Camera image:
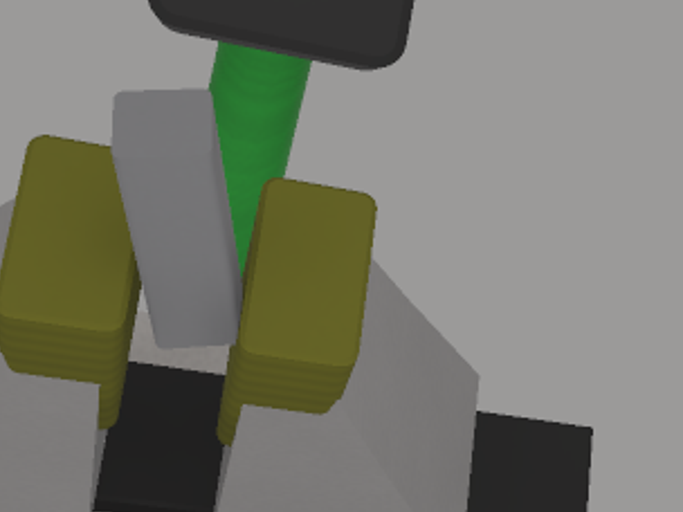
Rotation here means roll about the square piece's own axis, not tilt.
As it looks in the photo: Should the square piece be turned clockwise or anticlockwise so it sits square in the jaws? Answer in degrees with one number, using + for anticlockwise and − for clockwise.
-7
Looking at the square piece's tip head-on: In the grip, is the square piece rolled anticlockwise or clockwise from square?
Anticlockwise
